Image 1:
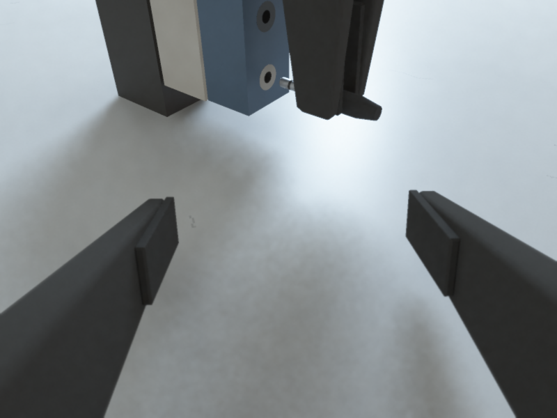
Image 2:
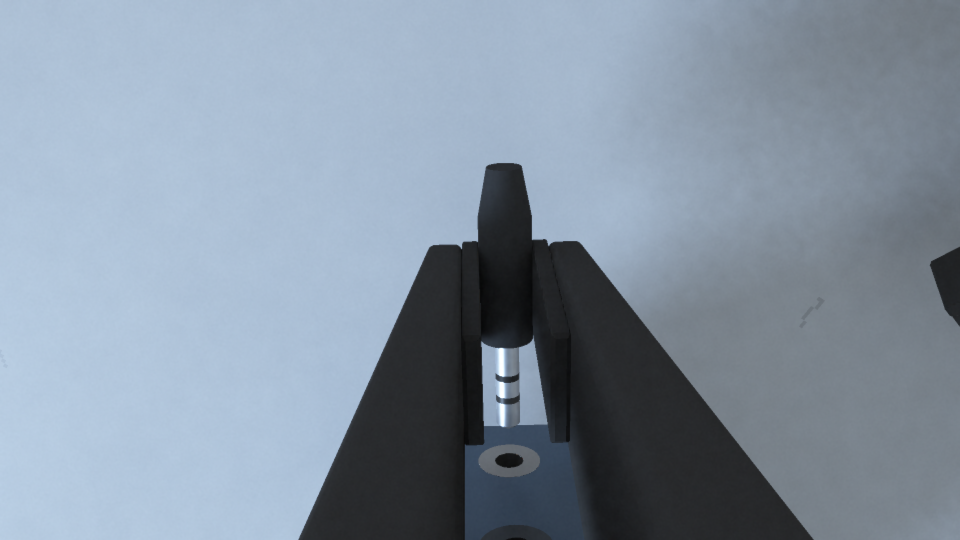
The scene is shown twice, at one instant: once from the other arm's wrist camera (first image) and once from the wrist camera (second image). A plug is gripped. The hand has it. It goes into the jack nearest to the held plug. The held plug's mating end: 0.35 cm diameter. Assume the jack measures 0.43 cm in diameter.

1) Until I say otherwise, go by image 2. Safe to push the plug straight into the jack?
Yes. It's lined up and straight, so guide it straight in.
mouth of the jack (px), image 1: x=267, y=77
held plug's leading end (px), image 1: x=281, y=81
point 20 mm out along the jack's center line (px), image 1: x=312, y=92
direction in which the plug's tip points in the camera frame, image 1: [-0.78, -0.39, 0.49]
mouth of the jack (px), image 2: x=509, y=460
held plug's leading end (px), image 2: x=508, y=424
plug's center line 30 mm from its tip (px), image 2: x=504, y=231
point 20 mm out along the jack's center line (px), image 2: x=507, y=339
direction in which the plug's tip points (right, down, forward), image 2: [0.03, 0.94, 0.33]
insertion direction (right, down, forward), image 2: [0.03, 0.94, 0.33]
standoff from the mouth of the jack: 6.2 mm
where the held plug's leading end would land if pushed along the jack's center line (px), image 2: x=508, y=460
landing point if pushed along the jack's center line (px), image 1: x=267, y=77
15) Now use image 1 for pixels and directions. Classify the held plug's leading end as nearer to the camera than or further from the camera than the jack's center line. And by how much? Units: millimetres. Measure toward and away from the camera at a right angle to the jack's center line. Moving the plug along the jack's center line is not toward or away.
0.0 mm
